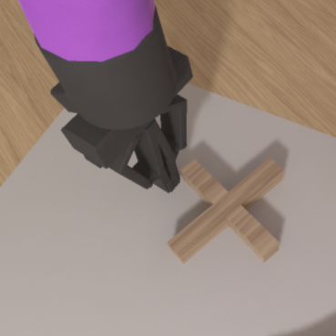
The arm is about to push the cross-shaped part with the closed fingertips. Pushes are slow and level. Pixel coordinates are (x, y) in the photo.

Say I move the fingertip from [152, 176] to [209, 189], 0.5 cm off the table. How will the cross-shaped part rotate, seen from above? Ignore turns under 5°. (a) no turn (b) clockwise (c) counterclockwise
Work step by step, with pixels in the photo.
In the photo, it goes mostly right.
The center of mass is at [228, 209].
The push's line passes above the center of mass.
Pushing right, above the center of mass, turns it clockwise.
Answer: b
